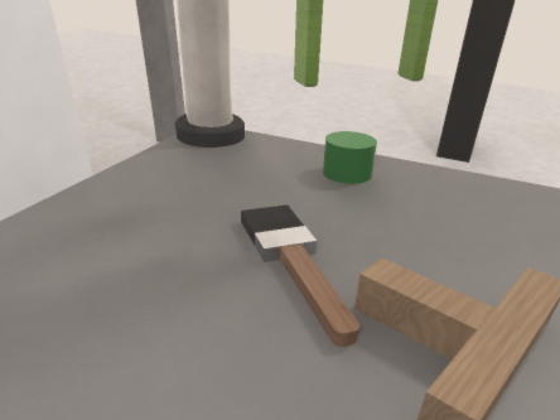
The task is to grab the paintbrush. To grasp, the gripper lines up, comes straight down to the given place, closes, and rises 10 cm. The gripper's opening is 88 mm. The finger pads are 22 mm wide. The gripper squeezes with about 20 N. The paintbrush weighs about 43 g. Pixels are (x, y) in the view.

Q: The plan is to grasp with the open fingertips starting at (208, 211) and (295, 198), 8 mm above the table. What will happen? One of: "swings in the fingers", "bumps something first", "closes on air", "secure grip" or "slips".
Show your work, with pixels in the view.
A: Way in: clear.
Between the pads: nothing. They close 4 mm to the side of it.
Answer: closes on air
